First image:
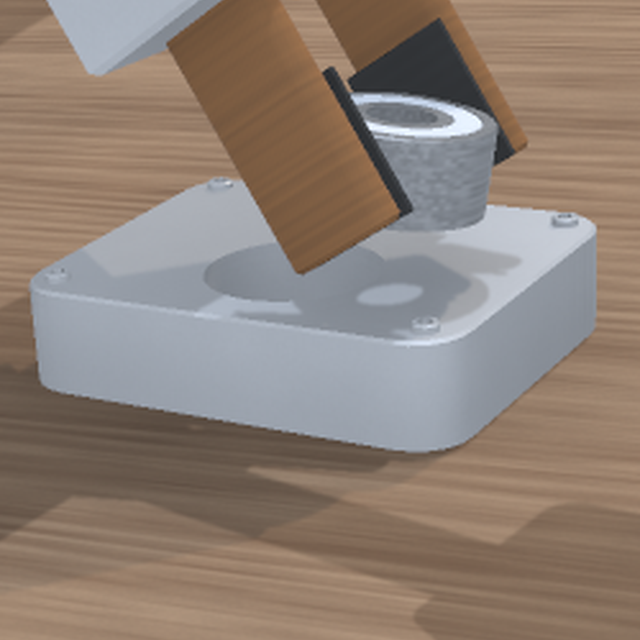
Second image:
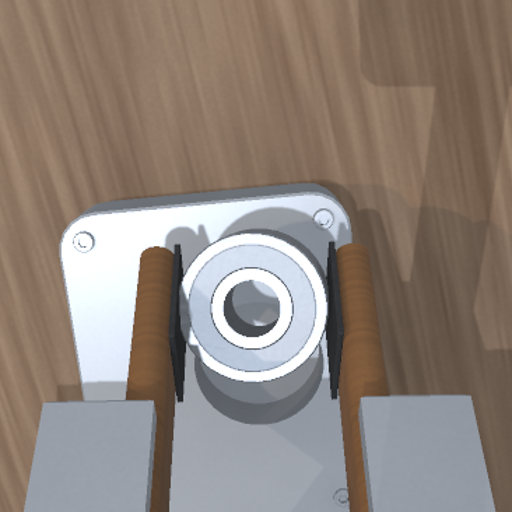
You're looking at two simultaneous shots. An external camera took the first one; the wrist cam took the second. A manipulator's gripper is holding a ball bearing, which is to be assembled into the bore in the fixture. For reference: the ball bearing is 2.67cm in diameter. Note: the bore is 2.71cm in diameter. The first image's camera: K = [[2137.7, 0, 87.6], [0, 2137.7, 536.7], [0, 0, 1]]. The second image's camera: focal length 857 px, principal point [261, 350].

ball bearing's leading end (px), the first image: [390, 203]
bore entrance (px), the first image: [293, 269]
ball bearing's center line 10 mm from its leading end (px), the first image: [399, 133]
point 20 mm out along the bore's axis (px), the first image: [286, 139]
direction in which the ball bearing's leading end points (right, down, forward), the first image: [-0.07, 0.90, 0.43]
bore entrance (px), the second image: [259, 364]
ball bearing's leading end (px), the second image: [258, 299]
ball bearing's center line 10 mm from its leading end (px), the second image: [253, 306]
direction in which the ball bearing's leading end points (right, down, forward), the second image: [0.10, -0.19, 0.98]
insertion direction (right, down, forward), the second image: [-0.01, -0.30, 0.95]
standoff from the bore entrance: 12.5 mm
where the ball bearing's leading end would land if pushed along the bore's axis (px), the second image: [258, 284]
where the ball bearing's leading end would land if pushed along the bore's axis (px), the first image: [393, 286]
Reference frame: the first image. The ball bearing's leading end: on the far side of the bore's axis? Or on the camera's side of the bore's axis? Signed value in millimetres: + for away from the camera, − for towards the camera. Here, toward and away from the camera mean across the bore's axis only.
-9.6
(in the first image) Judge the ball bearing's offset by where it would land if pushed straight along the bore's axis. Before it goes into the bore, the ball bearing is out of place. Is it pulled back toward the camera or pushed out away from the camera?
Pulled back
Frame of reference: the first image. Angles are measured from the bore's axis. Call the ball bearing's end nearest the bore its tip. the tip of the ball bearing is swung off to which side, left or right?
left
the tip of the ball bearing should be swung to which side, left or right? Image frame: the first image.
right
